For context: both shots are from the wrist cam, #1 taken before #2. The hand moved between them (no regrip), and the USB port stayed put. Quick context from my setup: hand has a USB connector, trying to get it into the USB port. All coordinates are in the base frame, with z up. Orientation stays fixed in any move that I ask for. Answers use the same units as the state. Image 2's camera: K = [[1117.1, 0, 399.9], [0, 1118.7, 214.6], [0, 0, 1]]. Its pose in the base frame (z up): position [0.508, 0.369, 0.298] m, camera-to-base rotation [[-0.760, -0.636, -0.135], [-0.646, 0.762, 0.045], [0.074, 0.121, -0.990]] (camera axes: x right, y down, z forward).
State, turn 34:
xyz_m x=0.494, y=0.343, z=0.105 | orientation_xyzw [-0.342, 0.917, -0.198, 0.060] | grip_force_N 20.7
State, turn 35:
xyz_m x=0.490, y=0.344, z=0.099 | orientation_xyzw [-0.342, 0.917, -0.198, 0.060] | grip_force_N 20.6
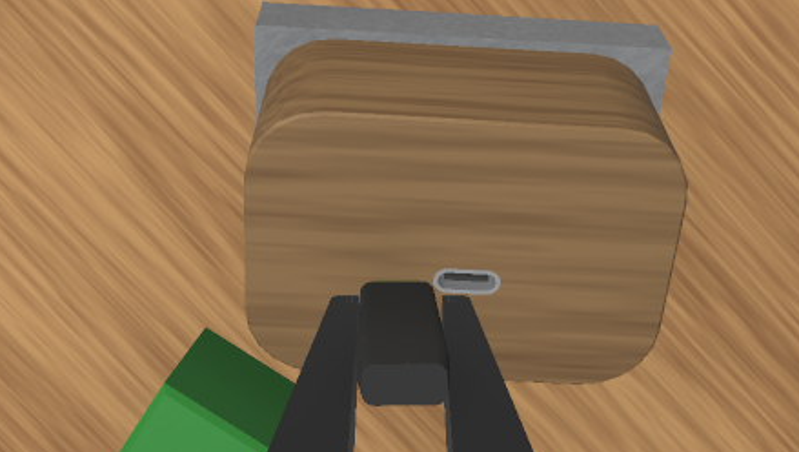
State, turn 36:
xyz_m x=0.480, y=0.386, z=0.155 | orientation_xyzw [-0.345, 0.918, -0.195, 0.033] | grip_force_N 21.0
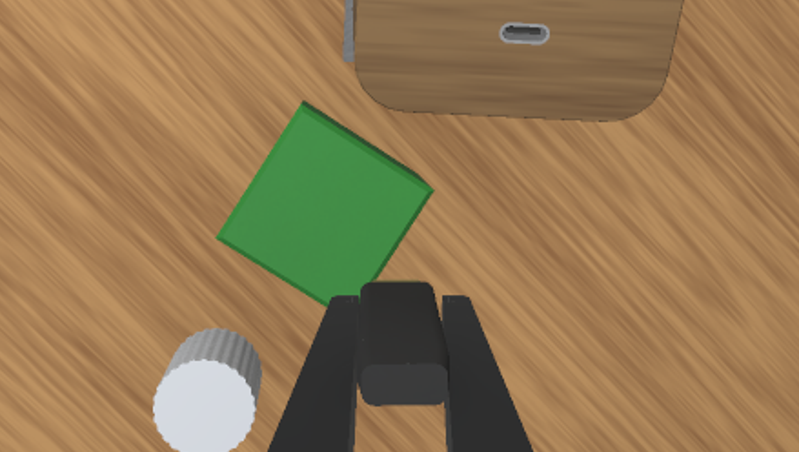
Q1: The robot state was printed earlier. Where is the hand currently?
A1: x=0.480, y=0.386, z=0.155
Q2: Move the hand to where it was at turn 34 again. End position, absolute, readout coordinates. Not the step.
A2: x=0.494, y=0.343, z=0.105
